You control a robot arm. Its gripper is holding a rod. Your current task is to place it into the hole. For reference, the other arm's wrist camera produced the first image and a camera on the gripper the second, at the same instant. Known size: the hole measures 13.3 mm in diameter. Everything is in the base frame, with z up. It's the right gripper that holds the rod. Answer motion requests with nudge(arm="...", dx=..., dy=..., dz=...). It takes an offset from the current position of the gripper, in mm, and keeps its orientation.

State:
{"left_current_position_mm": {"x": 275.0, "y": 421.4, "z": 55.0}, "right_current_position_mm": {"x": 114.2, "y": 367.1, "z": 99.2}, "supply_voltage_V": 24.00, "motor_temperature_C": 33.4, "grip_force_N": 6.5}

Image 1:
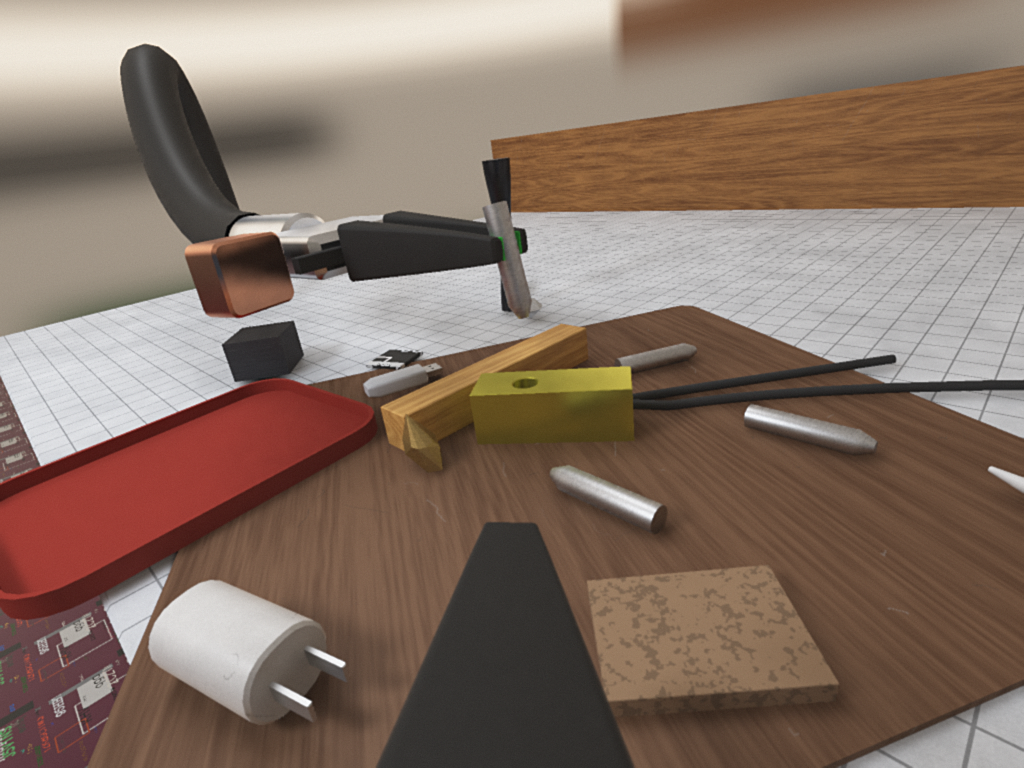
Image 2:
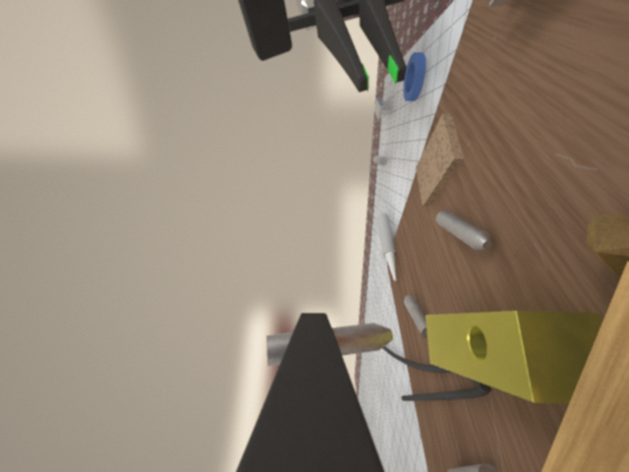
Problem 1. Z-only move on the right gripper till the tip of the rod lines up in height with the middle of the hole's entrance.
nudge(arm="right", dx=0.0, dy=0.0, dz=-35.8)
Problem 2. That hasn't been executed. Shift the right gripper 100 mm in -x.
nudge(arm="right", dx=-100.0, dy=0.0, dz=0.0)
